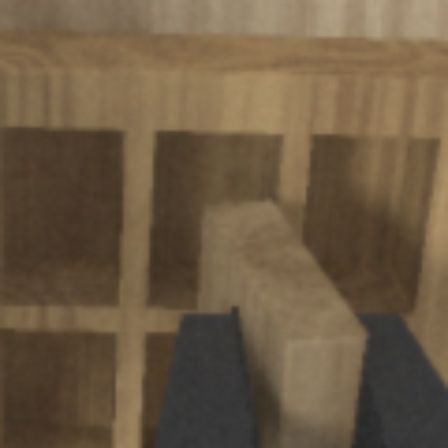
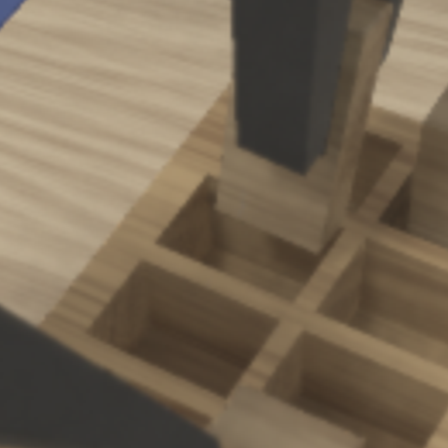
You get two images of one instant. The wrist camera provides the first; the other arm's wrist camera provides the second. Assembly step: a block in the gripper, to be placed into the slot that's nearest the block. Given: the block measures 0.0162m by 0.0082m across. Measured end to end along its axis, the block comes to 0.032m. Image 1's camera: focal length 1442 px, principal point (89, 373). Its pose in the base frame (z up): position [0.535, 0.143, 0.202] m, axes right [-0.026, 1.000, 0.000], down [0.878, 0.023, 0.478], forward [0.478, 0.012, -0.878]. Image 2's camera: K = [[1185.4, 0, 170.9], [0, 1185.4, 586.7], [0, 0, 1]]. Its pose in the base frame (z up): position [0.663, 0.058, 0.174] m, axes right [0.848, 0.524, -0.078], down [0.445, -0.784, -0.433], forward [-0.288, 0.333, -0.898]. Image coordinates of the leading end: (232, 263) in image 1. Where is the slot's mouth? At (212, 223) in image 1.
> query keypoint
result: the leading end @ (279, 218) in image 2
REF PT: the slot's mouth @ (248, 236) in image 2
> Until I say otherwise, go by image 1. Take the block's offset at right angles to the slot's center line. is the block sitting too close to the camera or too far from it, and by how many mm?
too far from the camera, 4 mm

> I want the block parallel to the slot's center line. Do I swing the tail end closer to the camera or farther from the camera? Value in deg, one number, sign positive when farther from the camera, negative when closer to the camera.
-6

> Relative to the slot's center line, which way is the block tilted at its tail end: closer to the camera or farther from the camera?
Farther

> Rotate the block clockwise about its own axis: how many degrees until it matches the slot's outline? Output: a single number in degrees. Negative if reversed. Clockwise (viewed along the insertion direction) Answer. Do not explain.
1

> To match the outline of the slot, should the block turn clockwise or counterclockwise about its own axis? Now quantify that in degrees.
1° clockwise

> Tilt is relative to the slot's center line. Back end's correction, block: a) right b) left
b
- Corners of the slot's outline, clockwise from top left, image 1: (154, 130), (283, 133), (267, 311), (146, 308)
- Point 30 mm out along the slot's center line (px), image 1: (235, 338)
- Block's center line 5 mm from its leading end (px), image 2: (284, 188)
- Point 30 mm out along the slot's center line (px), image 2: (244, 62)
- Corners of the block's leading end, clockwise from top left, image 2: (244, 184), (339, 224), (316, 253), (219, 211)
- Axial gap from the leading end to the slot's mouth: 3 mm
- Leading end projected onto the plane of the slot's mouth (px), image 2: (279, 234)
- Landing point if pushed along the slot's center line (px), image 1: (230, 252)

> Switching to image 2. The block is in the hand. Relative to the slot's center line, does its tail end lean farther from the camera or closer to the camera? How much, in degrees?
8° farther
